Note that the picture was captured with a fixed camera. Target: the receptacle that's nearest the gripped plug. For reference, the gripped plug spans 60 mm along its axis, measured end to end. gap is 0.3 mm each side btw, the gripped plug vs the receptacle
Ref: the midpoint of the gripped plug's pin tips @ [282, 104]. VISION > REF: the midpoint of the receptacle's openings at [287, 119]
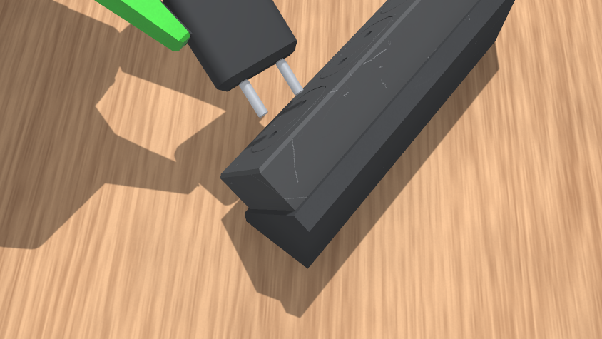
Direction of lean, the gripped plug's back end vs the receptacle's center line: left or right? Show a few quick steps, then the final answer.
Tip at [282, 104]
30 mm back along its center line: [242, 40]
If it were straight, that would be at [232, 47]
The difference has a component of 12.1 px right
At about 2.51 px/mm, that's 12.1 / 2.51 = 4.8 mm
Its back end leans asin(4.8 / 30) = 9° that way, so its tip points left
=> right
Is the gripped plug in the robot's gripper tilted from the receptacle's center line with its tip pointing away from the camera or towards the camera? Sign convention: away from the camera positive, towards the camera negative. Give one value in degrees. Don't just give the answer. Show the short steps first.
If it were straight, the gripped plug would be seen about 80° from end-on
It's seen about 91° from end-on
Its back end leans 91 - 80 = 11° away from the camera, so its tip points towards the camera
=> -11
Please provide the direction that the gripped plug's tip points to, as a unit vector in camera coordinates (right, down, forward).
[0.53, 0.84, 0.13]
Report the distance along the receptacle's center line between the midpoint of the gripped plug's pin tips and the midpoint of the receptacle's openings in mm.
5.7 mm
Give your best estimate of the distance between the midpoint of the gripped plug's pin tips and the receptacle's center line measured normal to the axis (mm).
2.9 mm
